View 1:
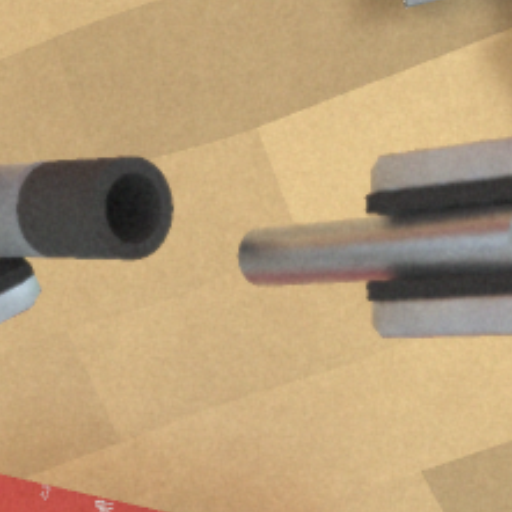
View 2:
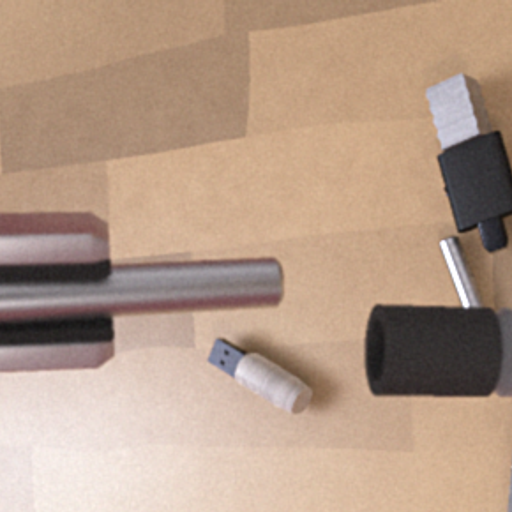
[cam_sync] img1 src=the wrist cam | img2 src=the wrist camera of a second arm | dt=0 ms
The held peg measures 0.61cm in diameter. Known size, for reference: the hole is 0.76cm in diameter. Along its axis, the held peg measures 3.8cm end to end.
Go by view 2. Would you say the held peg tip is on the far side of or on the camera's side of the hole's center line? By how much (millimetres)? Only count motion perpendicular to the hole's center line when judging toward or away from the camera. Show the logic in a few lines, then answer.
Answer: View 2: tip at (279, 282), hole at (376, 350)
View 1: tip at (257, 257), hole at (133, 208)
Let g be the gap along the axis, d the offset away from view 2's camera, and s the offset downward in view 2
s ≈ -7.8 mm
In view 2 it looks 11.7 mm out along the axis: 0.96 g + 0.27 d + 0.01 s = 11.7
In view 1 it looks 12.8 mm out along the axis: 0.62 g + 0.72 d - 0.3 s = 12.8
Solving: g = 10.8 mm, d = 5.2 mm
Final answer: far side, 5.2 mm
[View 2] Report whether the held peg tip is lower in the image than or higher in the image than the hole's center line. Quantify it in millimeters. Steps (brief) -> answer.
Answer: Tip at (279, 282), hole at (376, 350)
Gap along the axis ≈ 10.8 mm
Pushed straight in, it lands at (366, 284)
Its miss has a component of 65.0 px up in the image
Scale that way ≈ 8.33 px/mm
Offset = 65.0 / 8.33 = 7.8 mm
Final answer: higher, 7.8 mm
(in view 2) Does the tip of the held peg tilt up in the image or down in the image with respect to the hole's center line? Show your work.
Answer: Tip at (279, 282)
30 mm back along its center line: (21, 295)
If it were straight, that would be at (20, 273)
The difference has a component of 21.4 px down in the image
At about 8.87 px/mm, that's 21.4 / 8.87 = 2.4 mm
Its tail end leans asin(2.4 / 30) = 5° that way, so its tip points up in the image
Final answer: up
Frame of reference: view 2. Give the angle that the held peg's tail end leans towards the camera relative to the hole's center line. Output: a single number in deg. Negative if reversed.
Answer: +2
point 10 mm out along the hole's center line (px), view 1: (194, 207)
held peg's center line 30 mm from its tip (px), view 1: (470, 242)
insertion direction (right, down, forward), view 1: [-0.61, -0.08, 0.79]
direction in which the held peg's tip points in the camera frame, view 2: [0.95, -0.08, 0.29]
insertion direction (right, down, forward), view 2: [0.97, 0.00, 0.26]
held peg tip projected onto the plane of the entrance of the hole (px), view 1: (189, 255)
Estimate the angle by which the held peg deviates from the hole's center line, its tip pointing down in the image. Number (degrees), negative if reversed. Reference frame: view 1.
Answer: +3
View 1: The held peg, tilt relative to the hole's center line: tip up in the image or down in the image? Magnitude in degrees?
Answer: down, 3 degrees
